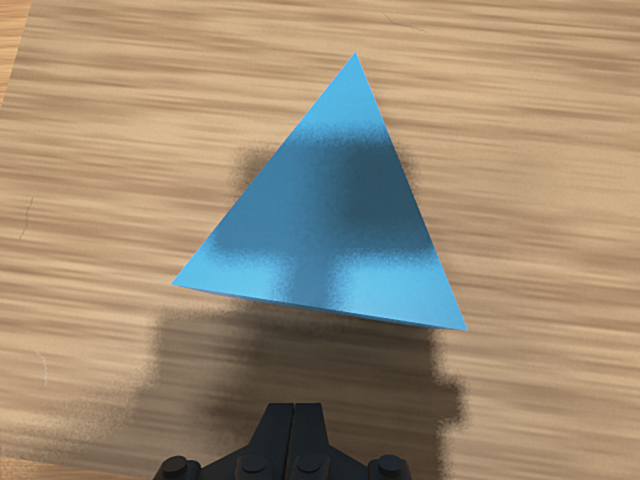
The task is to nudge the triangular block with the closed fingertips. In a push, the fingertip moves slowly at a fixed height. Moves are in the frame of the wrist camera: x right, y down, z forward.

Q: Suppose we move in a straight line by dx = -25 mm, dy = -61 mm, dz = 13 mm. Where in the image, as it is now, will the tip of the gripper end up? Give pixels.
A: (210, 199)

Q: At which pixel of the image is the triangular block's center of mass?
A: (330, 231)

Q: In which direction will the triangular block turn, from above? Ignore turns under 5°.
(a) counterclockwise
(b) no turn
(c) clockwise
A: c
